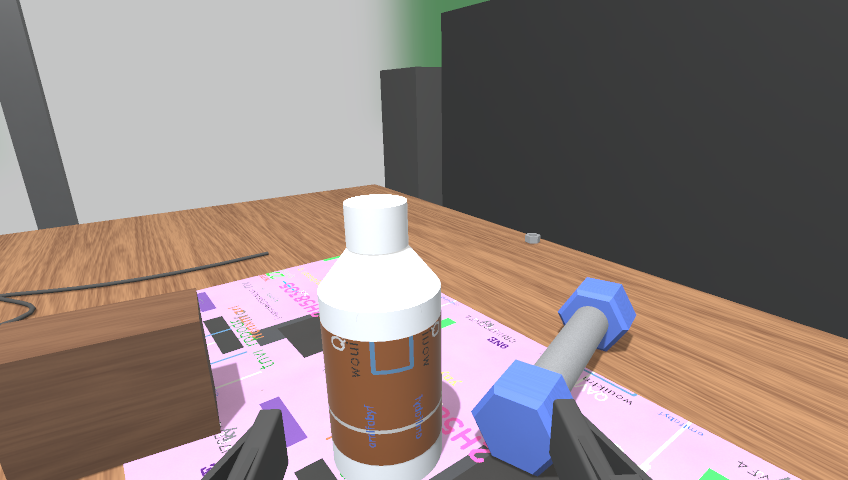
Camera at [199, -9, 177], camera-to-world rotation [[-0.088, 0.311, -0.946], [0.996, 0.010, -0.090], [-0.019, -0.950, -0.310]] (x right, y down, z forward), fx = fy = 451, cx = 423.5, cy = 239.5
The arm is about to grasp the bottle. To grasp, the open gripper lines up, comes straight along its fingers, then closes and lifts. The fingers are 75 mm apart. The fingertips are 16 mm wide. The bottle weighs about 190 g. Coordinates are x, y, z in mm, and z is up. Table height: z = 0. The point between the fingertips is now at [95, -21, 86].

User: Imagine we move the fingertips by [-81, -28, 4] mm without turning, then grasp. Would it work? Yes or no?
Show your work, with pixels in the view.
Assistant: Open fingertips: [292, 297] and [456, 292]
Their height above the table: 90 mm
Way in: clear.
The fingers overlap it by 23 mm from their tips.
Width at the pads: 55 mm
Once gripped, the pads press on it about 10° from head-on.
Weight: about 190 g
Center of mass: [383, 354]
The pads can hold that.
Answer: Yes
